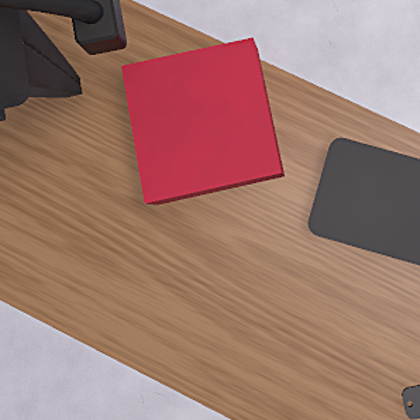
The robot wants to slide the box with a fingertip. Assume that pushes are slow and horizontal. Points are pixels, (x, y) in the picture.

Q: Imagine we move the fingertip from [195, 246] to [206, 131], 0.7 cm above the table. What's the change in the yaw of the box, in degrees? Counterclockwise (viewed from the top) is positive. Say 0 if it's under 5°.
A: 0
